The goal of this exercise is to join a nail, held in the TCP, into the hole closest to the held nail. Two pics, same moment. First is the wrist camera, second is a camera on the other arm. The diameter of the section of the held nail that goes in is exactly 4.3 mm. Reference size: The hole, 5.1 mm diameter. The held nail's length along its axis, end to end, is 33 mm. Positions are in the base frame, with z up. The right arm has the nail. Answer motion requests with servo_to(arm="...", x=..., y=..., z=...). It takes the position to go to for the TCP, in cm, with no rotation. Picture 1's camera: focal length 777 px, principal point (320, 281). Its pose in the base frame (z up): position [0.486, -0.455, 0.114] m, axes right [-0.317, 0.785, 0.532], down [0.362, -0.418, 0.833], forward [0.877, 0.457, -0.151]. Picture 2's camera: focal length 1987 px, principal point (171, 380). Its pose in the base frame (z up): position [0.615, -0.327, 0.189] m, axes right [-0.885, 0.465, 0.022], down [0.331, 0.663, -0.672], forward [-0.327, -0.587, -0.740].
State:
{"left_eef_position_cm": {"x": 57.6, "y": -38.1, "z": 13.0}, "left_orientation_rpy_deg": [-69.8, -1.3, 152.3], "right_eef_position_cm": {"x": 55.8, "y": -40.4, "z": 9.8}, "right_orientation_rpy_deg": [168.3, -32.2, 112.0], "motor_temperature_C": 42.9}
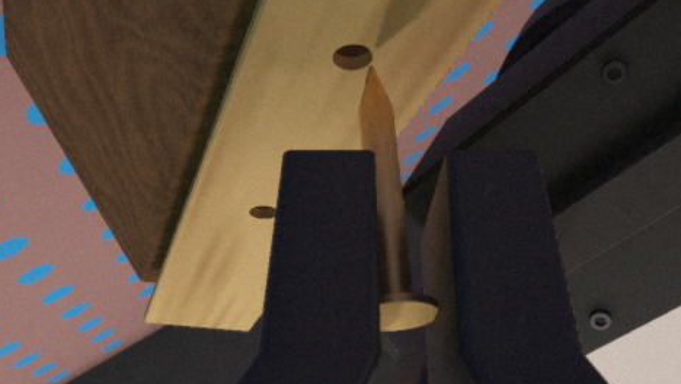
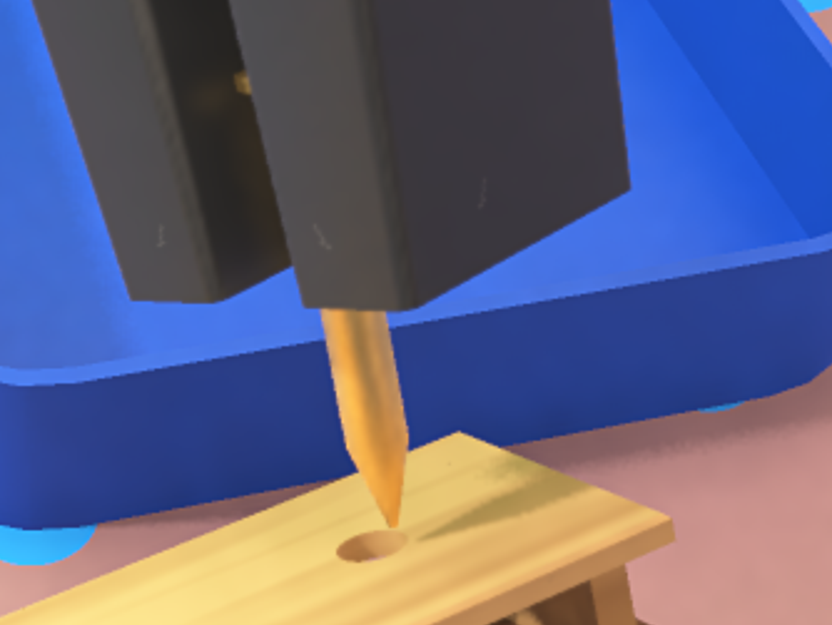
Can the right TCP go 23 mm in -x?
servo_to(arm="right", x=53.5, y=-40.4, z=9.8)
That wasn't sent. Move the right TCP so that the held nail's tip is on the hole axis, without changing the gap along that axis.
servo_to(arm="right", x=55.9, y=-40.6, z=9.7)
